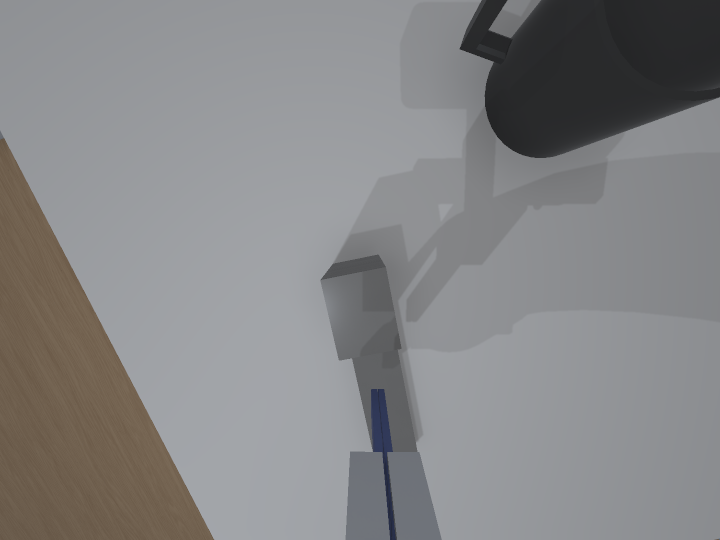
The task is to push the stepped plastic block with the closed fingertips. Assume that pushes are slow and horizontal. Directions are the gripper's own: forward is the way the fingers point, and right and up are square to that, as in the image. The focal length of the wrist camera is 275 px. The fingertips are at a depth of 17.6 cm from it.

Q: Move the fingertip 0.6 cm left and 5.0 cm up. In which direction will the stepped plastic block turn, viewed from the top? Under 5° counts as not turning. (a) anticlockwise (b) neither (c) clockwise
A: b

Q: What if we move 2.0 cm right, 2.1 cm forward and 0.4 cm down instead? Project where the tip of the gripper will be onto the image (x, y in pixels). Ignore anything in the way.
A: [403, 387]

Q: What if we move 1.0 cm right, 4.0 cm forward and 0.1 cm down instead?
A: [387, 370]
